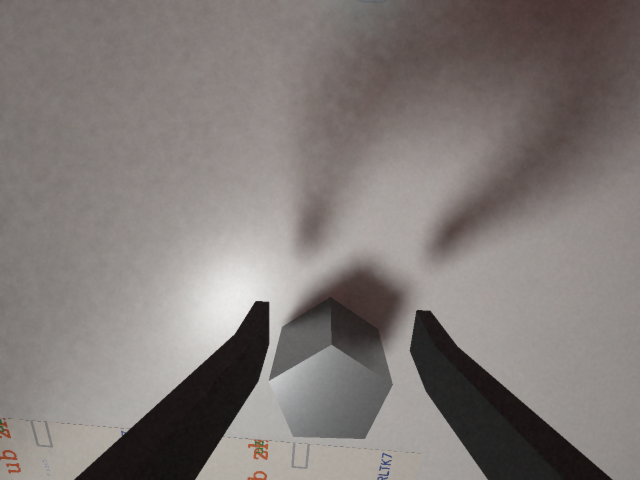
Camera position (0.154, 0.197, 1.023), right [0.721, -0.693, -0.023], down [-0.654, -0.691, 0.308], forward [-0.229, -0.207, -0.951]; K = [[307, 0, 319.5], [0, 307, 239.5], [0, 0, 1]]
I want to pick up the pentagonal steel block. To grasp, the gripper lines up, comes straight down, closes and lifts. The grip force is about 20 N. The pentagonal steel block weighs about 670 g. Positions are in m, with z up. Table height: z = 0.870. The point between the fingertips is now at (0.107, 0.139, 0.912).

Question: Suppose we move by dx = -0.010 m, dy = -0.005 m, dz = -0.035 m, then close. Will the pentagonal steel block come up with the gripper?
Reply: No

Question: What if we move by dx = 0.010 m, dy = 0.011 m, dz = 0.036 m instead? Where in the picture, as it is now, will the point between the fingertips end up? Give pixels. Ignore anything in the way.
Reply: (346, 355)

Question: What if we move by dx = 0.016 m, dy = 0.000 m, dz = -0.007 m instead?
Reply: (367, 296)

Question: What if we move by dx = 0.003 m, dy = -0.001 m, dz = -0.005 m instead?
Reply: (348, 318)

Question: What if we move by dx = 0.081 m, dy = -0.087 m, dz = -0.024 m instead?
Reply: (581, 313)
